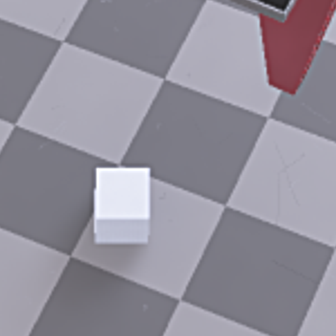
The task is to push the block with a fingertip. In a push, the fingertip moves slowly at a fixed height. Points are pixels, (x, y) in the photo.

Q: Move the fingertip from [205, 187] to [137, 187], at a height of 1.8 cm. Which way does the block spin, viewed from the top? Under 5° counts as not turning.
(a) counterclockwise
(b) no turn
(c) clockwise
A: a
